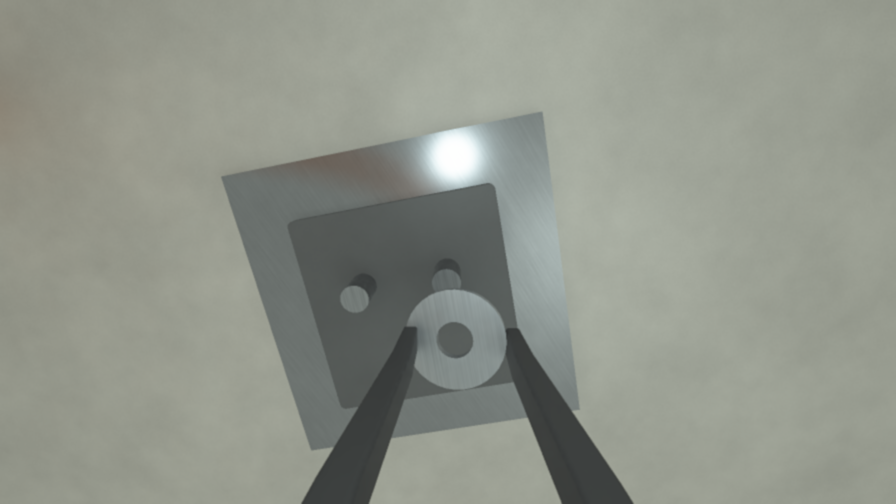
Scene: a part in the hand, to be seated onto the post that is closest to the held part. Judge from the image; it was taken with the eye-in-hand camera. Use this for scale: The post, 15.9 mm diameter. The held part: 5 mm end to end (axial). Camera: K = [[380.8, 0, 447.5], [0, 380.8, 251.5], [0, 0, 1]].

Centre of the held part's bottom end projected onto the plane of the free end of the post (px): (455, 309)
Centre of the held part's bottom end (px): (456, 337)

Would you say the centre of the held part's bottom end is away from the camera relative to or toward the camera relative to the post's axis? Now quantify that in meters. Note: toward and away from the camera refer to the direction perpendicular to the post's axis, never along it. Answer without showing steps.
Away, 0.0157 m

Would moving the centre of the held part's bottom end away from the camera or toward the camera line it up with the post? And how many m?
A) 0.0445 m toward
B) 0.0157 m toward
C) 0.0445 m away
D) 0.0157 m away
B
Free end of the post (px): (446, 283)
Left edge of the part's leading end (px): (407, 333)

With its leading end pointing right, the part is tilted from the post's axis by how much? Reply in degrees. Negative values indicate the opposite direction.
8

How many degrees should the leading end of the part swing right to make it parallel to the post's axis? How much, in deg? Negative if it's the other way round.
-8
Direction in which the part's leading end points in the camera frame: [0.16, -0.09, 0.98]

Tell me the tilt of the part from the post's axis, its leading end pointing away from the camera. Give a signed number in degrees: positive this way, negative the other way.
9
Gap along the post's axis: 0.0331 m
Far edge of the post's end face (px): (446, 296)
